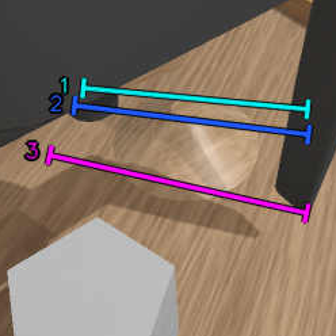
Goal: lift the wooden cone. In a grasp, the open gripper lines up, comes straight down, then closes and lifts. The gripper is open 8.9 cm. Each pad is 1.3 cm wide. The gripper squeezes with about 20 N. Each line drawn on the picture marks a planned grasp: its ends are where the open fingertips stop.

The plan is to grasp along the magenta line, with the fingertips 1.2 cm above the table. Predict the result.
The fingers miss it, and close on air.
